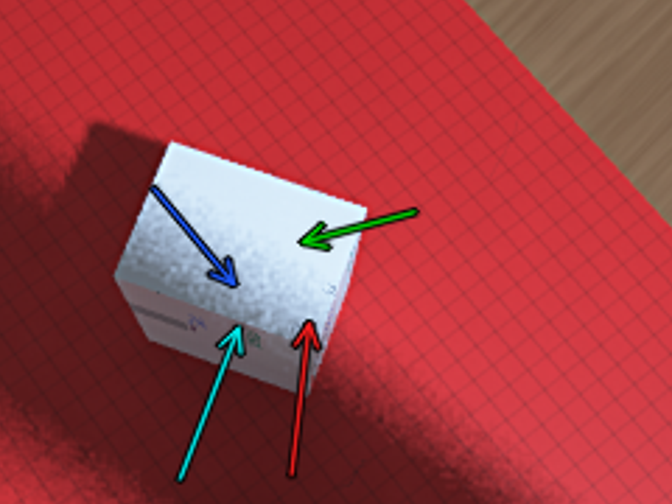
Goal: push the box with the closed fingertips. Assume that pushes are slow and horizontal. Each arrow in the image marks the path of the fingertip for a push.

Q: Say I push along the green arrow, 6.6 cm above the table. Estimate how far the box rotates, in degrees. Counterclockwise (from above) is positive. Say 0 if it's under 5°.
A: 0
